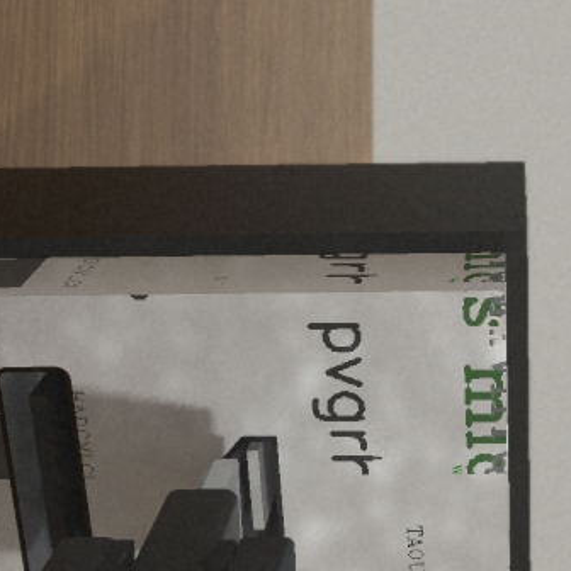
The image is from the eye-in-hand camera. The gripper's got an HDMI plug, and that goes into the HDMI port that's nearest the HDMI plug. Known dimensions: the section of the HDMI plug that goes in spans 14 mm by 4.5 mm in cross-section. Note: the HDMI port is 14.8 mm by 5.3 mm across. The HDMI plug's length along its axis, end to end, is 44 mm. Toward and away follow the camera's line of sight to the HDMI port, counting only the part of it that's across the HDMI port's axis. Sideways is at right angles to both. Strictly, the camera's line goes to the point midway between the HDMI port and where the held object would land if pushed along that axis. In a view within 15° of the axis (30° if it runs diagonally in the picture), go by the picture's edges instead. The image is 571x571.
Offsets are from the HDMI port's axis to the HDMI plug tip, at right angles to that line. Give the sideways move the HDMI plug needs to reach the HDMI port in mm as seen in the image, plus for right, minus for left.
+2.9 mm

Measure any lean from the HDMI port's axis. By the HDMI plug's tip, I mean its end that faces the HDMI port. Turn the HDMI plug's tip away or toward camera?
toward
